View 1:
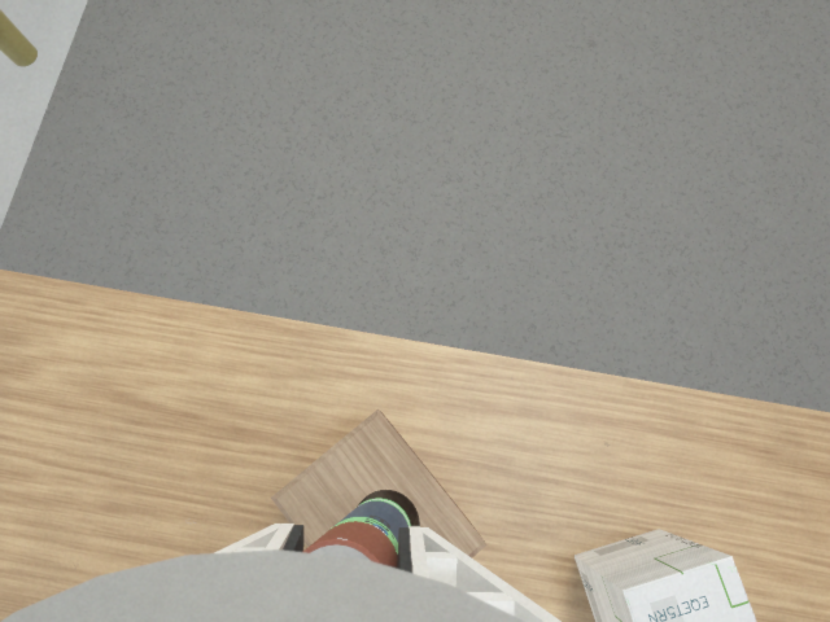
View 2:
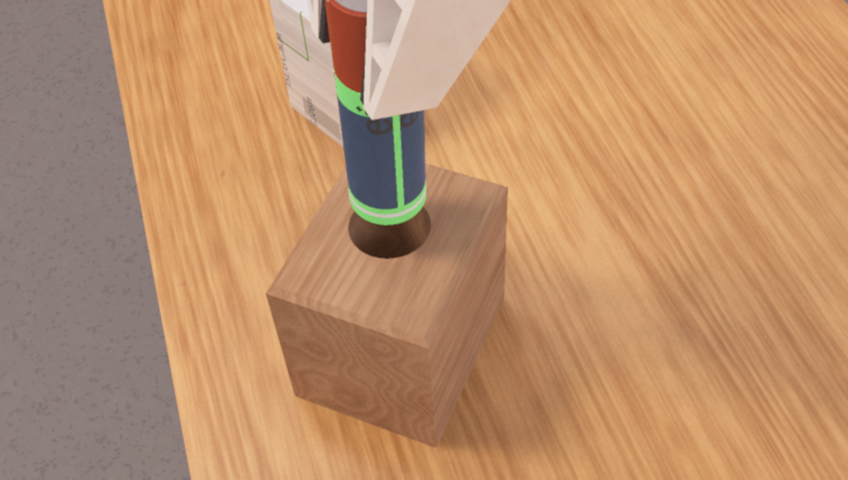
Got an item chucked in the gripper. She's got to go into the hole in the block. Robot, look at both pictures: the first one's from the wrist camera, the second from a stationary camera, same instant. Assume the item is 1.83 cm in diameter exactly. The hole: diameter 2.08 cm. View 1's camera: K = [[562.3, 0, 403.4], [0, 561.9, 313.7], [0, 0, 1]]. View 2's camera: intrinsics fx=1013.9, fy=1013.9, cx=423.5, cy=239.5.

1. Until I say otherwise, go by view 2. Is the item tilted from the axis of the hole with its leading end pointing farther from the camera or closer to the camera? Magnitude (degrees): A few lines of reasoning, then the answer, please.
Leading end at (387,194)
20 mm back along its center line: (383,139)
If it were straight, that would be at (381,136)
The difference has a component of 3.9 px closer to the camera
At about 3.23 px/mm, that's 3.9 / 3.23 = 1.2 mm
Its back end leans asin(1.2 / 20) = 3° that way, so its leading end points farther from the camera
Answer: farther, 3 degrees

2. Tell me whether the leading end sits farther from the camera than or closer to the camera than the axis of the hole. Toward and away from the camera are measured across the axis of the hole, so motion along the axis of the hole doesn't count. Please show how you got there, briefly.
Leading end at (387,194), hole at (389,225)
Gap along the axis ≈ 13.5 mm
Pushed straight in, it lands at (391,230)
Its miss has a component of 4.5 px closer to the camera
Scale that way ≈ 3.11 px/mm
Offset = 4.5 / 3.11 = 1.4 mm
Answer: closer

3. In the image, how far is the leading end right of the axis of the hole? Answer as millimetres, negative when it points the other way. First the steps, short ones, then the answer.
Leading end at (387,194), hole at (389,225)
Gap along the axis ≈ 13.5 mm
Pushed straight in, it lands at (391,230)
Its miss has a component of 1.8 px right
Scale that way ≈ 4.01 px/mm
Offset = 1.8 / 4.01 = 0.4 mm
Answer: 0.4
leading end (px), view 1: (378,532)
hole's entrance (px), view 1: (385,525)
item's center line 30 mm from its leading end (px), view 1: (364,554)
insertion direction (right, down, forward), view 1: [0.00, 0.21, 0.98]
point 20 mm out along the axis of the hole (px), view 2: (383,172)
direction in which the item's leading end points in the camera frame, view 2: [0.02, 0.57, 0.82]
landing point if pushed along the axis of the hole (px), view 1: (380,524)
